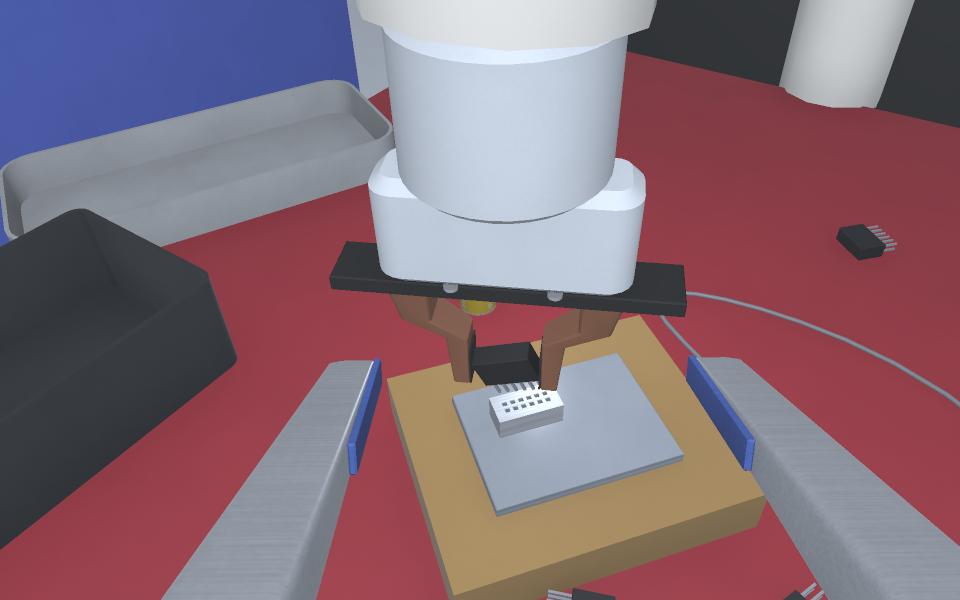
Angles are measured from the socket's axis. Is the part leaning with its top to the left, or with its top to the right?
Top to the left
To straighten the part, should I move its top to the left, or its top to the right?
Top to the right
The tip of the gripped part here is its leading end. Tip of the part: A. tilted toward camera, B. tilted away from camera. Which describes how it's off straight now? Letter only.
B
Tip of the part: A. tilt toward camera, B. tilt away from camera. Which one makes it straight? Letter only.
A
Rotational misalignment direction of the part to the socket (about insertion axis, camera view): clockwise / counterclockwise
clockwise
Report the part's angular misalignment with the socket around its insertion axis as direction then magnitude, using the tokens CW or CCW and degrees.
CW 27
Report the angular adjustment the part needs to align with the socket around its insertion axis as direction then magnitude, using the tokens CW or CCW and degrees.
CCW 27
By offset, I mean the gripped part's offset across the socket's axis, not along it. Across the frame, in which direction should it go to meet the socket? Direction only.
right
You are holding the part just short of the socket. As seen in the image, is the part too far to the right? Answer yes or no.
No
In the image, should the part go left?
No
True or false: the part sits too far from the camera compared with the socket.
False
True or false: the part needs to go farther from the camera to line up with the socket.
True
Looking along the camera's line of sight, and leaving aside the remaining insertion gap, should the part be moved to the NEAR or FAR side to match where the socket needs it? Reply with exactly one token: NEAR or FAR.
FAR
